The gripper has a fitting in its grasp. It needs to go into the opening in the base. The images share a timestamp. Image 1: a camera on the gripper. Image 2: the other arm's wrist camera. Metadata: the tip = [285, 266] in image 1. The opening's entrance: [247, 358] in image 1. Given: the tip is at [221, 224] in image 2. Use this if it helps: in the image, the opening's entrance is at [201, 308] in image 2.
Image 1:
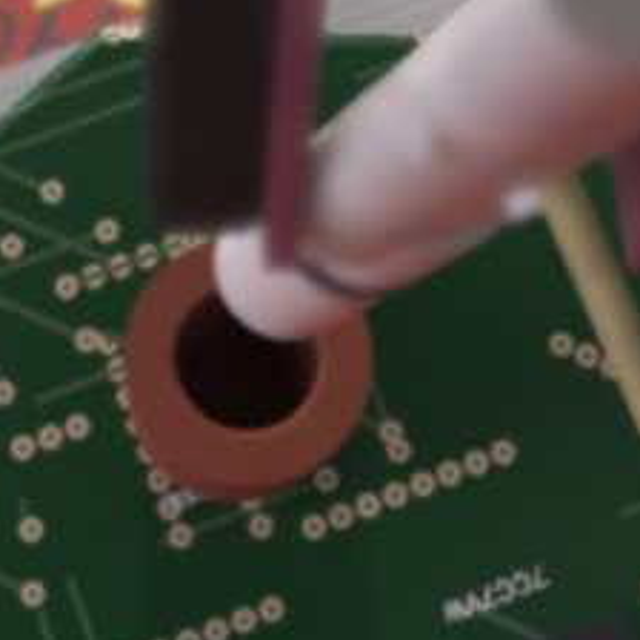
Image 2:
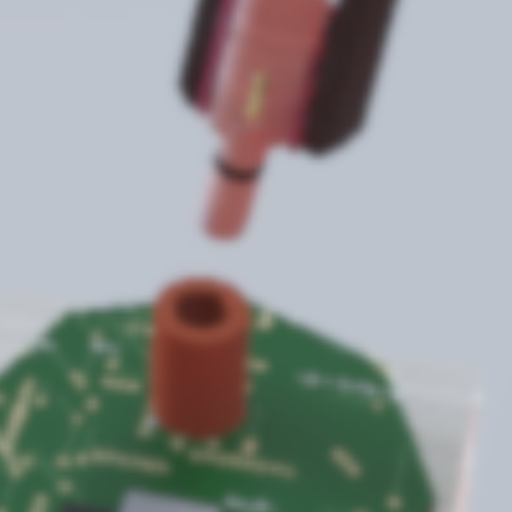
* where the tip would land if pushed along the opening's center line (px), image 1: [269, 309]
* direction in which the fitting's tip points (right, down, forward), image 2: [-0.02, 0.69, 0.72]
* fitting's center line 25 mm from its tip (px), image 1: [547, 74]
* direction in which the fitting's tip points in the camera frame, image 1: [-0.18, 0.25, 0.95]
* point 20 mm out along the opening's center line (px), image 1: [276, 281]
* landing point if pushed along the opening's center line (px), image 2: [218, 301]
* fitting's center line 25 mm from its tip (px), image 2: [271, 46]
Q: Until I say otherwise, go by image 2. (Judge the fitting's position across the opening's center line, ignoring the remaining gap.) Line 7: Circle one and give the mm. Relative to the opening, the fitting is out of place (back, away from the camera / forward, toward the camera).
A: Back, away from the camera, 1 mm
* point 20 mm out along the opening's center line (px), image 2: [205, 162]
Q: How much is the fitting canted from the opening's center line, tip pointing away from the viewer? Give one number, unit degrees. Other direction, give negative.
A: 4.4
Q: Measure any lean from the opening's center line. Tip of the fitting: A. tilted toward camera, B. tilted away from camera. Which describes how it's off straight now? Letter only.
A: B
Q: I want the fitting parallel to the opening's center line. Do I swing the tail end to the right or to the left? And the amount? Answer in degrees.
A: left, 9.3°
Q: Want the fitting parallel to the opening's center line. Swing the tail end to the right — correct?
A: no
